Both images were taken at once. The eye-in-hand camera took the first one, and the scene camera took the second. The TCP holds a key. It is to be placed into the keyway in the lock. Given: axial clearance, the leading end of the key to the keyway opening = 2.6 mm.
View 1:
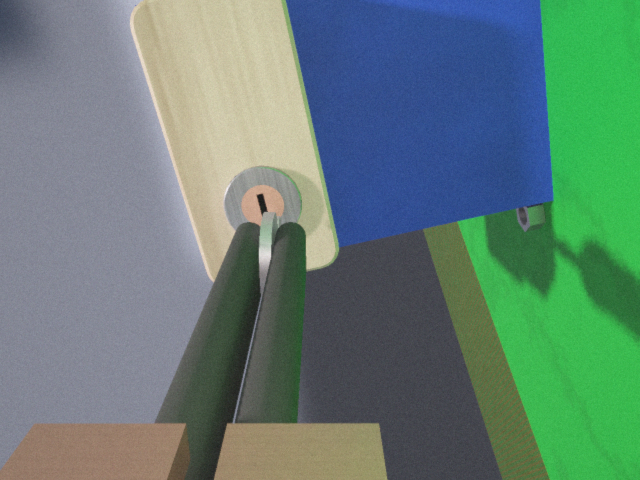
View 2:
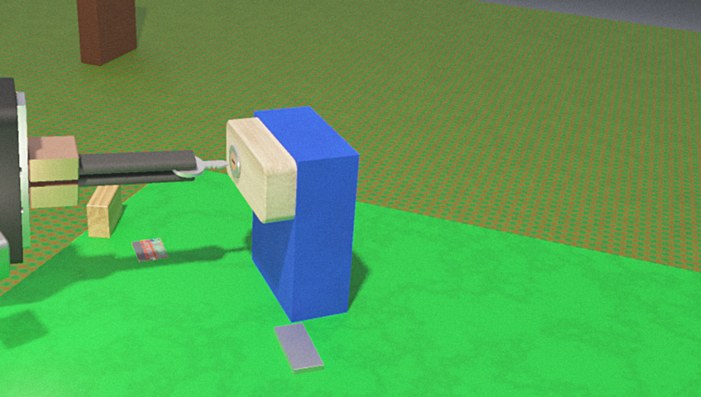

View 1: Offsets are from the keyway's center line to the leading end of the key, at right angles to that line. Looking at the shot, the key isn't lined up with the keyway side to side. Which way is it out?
Right

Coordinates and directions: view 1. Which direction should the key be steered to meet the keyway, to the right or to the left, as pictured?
It should be steered to the left.

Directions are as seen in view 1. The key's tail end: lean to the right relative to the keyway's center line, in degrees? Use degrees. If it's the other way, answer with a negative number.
-2.4

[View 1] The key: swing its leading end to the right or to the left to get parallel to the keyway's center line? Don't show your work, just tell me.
left

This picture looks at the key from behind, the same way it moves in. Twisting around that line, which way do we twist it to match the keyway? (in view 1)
Counterclockwise.

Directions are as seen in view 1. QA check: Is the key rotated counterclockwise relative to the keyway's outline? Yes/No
No

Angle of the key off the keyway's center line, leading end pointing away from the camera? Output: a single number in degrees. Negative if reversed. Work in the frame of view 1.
-2.7

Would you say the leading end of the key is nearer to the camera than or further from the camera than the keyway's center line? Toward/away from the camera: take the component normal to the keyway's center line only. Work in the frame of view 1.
further

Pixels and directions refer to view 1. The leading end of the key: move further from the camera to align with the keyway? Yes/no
no

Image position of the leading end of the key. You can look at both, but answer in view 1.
(278, 219)

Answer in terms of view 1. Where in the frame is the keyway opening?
(262, 205)

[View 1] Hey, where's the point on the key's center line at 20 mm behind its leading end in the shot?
(273, 242)

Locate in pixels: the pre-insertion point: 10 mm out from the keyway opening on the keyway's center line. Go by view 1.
(261, 214)

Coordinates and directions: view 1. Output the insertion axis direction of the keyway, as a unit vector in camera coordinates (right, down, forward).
[-0.05, -0.33, 0.94]

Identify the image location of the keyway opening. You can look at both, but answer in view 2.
(233, 161)

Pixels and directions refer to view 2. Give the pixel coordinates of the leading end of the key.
(228, 164)

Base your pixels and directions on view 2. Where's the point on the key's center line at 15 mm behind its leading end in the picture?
(208, 165)

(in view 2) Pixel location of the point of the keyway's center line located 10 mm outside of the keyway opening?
(220, 163)

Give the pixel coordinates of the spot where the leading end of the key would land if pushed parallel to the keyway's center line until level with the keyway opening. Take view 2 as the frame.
(231, 163)

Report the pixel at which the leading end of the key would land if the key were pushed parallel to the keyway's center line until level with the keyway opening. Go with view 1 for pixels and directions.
(278, 217)

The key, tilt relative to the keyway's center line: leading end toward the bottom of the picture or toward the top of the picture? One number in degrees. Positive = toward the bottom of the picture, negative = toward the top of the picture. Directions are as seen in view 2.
+3.7

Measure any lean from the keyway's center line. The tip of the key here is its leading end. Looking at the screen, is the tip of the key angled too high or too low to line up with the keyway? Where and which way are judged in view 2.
Too low
